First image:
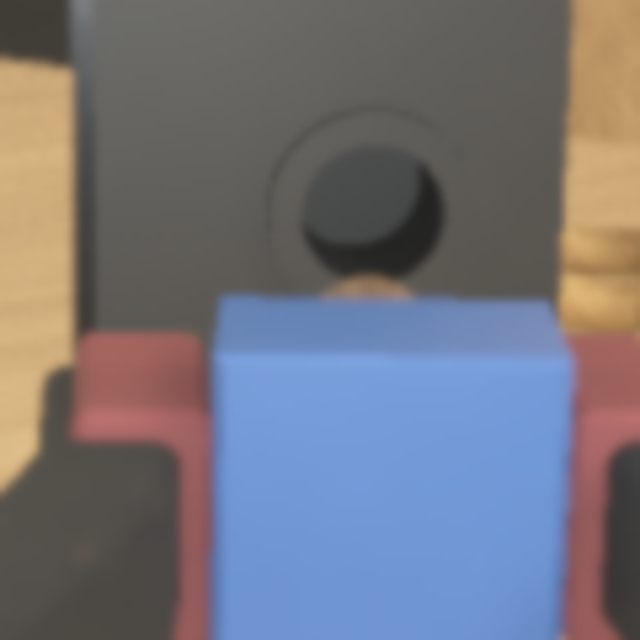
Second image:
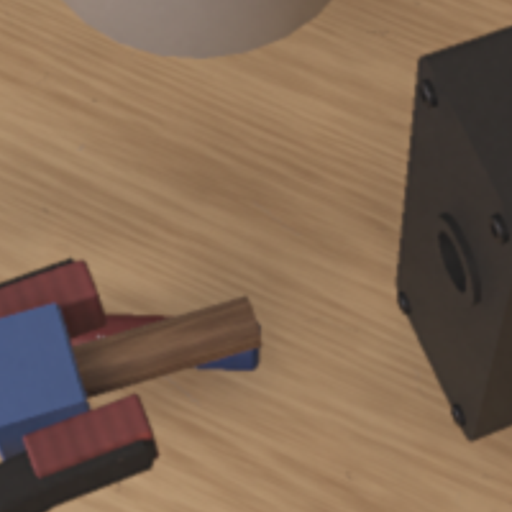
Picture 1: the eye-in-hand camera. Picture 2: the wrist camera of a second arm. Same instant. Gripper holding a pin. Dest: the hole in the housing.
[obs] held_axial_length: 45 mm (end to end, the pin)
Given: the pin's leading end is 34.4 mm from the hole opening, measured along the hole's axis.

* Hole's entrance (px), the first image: (373, 215)
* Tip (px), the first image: (366, 342)
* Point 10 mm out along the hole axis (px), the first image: (386, 238)
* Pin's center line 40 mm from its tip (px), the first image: (385, 502)
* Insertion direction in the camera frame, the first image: [0.00, -0.25, 0.97]
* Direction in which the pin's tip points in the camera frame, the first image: [0.07, -0.24, 0.97]
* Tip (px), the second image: (253, 320)
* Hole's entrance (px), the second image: (452, 261)
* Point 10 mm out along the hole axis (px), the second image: (397, 281)
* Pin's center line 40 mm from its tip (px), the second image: (15, 391)
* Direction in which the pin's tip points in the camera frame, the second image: [0.94, -0.28, 0.20]
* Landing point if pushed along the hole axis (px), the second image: (442, 251)
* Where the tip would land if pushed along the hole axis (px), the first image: (325, 248)
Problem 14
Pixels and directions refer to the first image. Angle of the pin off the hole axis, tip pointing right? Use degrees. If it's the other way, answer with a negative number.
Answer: +4
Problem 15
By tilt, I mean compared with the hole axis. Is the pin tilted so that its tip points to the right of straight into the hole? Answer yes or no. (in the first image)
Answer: yes
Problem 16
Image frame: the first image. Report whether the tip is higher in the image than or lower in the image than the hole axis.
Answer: Lower
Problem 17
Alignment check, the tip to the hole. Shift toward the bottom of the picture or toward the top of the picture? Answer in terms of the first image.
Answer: Up
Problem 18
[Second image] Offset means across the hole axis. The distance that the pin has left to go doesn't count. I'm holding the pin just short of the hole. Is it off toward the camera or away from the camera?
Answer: It's off away from the camera.
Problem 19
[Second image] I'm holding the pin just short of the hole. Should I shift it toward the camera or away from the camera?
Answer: I should shift it toward the camera.
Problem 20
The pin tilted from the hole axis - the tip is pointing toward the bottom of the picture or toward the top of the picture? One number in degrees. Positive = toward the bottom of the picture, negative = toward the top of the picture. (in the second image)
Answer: +4
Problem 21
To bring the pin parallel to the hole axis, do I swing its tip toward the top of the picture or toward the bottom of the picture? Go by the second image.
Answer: Up
